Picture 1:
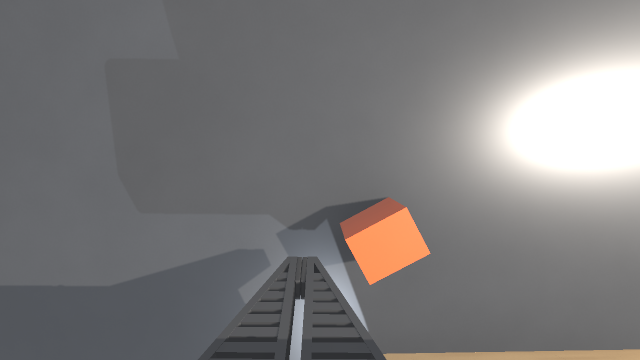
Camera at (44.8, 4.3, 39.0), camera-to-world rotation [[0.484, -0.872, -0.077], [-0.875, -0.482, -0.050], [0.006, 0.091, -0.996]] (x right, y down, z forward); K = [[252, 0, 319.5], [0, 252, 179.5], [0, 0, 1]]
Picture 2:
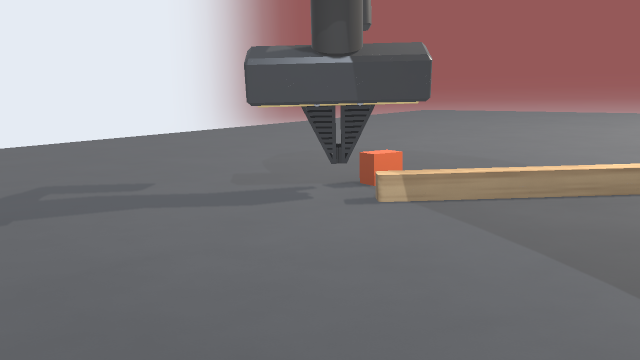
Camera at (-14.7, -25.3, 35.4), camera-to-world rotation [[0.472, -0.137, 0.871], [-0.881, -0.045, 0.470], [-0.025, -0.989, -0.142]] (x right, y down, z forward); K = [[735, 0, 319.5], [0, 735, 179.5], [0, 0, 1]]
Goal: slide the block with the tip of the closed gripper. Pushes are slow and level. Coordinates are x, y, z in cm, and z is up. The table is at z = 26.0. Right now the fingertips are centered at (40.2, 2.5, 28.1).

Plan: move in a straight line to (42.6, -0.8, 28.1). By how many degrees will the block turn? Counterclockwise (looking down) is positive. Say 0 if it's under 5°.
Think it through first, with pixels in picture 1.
The push goes from (302, 265) to (393, 253).
In picture 1, it goes mostly right.
The center of mass is at (380, 236). Projected to the push's height, it's at (384, 242).
The push's line passes below the center of mass.
Pushing right, below the center of mass, turns it counterclockwise.
Answer: 36
